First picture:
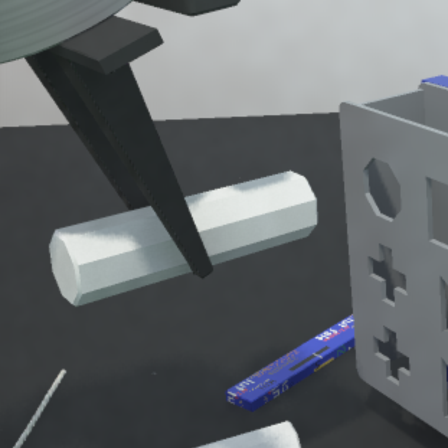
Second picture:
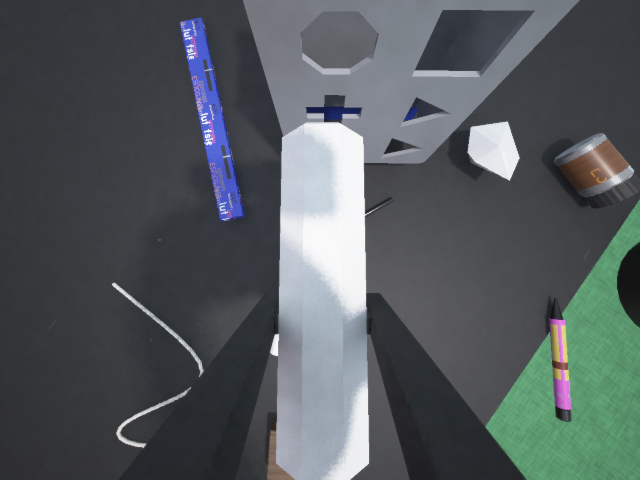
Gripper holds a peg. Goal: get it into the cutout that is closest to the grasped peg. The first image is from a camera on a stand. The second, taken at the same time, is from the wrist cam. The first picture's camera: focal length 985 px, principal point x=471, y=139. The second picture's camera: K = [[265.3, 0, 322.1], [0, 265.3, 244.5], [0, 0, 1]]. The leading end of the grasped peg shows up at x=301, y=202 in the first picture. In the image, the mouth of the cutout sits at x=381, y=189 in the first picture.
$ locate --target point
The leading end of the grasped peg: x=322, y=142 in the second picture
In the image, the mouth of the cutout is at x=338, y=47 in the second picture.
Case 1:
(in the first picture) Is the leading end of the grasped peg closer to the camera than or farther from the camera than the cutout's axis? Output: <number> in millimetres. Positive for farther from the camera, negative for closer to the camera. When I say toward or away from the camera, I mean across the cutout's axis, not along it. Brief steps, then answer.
The first picture: tip at x=301, y=202, cutout at x=381, y=189
The second picture: tip at x=322, y=142, cutout at x=338, y=47
Let g be the gap along the axis, d the offset away from the first picture's camera, and s the offset downward in the first picture
s ≈ -5.2 mm
In the first picture it looks 36.6 mm out along the axis: 0.84 g + 0.54 d = 36.6
In the second picture it looks -5.8 mm across the axis (right is positive): -0.93 d + 0.36 s = -5.8
Solving: g = 40.9 mm, d = 4.2 mm
So: 4.2

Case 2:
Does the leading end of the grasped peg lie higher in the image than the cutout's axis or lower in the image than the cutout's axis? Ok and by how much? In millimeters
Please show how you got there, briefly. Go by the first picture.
Tip at x=301, y=202, cutout at x=381, y=189
Gap along the axis ≈ 40.9 mm
Pushed straight in, it lands at x=374, y=180
Its miss has a component of 10.8 px up in the image
Scale that way ≈ 2.09 px/mm
Offset = 10.8 / 2.09 = 5.2 mm
So: 5.2 mm higher

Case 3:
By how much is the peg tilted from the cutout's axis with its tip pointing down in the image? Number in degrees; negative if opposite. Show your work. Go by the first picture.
Tip at x=301, y=202
50 mm back along its center line: x=200, y=231
If it were straight, that would be at x=199, y=233
The difference has a component of 2.6 px up in the image
At about 2.36 px/mm, that's 2.6 / 2.36 = 1.1 mm
Its back end leans asin(1.1 / 50) = 1° that way, so its tip points down in the image
So: 1

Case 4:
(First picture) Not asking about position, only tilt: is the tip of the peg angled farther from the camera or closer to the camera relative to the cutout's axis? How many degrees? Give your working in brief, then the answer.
Tip at x=301, y=202
50 mm back along its center line: x=200, y=231
If it were straight, that would be at x=199, y=233
The difference has a component of 0.9 px closer to the camera
At about 0.93 px/mm, that's 0.9 / 0.93 = 1.0 mm
Its back end leans asin(1.0 / 50) = 1° that way, so its tip points farther from the camera
So: 1° farther
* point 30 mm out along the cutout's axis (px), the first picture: x=329, y=206
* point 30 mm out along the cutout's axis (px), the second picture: x=338, y=119
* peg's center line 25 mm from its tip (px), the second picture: x=322, y=208
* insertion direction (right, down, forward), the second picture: [0.01, -1.00, 0.09]
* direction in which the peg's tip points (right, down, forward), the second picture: [0.00, -0.99, 0.11]
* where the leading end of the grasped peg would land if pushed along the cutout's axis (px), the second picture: x=323, y=40

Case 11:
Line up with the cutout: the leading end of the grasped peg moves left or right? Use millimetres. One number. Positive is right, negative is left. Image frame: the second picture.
5.9

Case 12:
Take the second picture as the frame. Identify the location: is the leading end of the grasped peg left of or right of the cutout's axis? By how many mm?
5.9 mm left

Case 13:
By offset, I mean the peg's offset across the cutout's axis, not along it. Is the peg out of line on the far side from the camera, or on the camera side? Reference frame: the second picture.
On the camera side, 3.1 mm.

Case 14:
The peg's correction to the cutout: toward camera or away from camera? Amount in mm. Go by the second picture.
Away from camera, 3.1 mm.
